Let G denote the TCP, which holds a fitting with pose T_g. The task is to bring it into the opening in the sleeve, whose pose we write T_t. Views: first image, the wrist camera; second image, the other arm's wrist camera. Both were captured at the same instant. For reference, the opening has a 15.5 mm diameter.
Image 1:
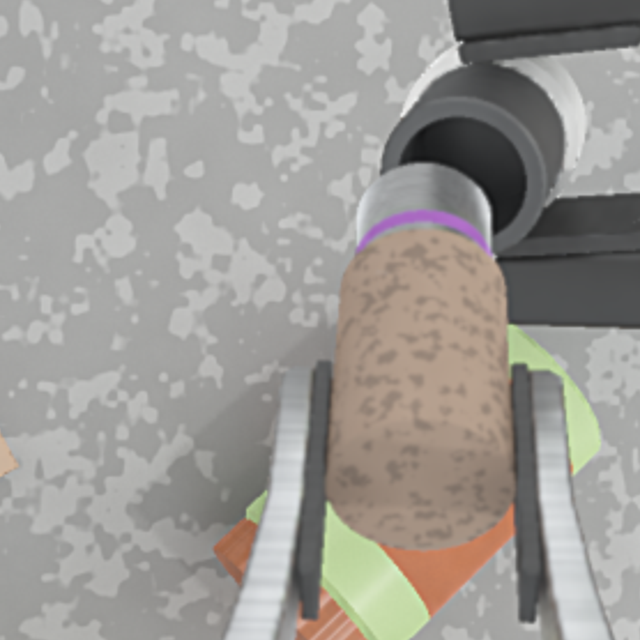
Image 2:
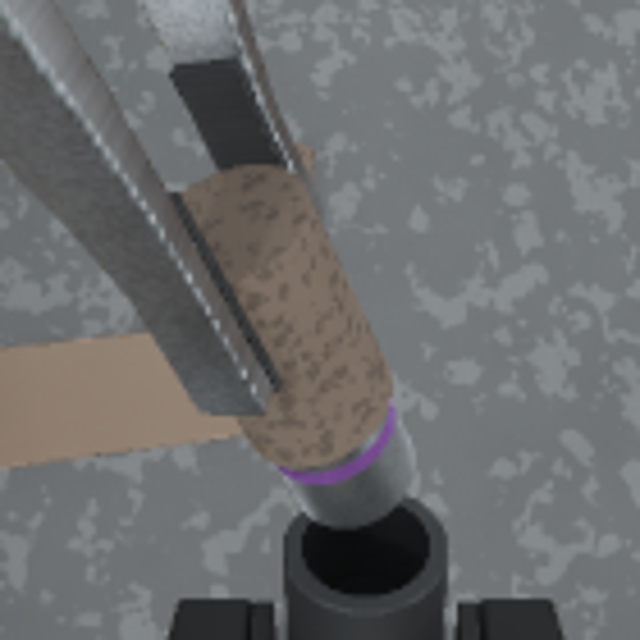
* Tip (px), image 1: (423, 215)
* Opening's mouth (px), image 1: (461, 180)
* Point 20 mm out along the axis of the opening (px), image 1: (422, 242)
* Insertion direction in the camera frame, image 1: [0.23, -0.41, 0.88]
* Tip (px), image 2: (357, 475)
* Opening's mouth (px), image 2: (365, 544)
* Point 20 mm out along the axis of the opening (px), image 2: (365, 416)
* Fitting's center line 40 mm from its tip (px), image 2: (232, 238)
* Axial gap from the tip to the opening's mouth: 8 mm
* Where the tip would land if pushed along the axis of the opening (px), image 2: (357, 526)
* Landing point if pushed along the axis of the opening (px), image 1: (439, 190)
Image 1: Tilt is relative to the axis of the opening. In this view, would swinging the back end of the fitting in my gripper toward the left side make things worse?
No
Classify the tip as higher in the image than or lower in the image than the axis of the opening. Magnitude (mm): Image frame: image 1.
Lower, 2 mm
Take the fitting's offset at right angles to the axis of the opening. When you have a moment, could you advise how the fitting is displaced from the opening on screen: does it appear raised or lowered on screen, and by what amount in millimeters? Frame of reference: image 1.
Lowered, 2 mm
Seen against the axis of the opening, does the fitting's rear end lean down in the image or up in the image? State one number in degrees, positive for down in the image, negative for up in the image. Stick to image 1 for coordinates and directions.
16
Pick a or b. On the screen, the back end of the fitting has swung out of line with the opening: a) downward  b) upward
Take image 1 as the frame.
a
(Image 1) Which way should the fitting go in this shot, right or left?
It should go right.
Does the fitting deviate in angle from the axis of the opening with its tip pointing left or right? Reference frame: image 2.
Right
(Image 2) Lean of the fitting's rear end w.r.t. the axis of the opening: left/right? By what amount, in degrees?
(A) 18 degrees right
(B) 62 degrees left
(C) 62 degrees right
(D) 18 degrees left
D
